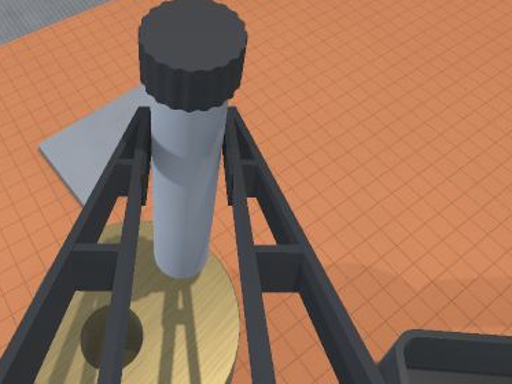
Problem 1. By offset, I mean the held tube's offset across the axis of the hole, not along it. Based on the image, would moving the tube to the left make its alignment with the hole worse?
No

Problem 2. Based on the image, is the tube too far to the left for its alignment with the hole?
No

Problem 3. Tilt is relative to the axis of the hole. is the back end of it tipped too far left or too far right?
right

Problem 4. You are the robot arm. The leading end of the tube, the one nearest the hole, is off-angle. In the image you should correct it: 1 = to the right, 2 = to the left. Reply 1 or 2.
1

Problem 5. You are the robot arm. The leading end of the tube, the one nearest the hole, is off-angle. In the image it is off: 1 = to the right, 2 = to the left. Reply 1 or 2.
2

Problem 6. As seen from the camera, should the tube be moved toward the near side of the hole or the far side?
near

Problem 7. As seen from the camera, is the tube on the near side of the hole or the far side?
far

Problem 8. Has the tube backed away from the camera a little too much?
Yes
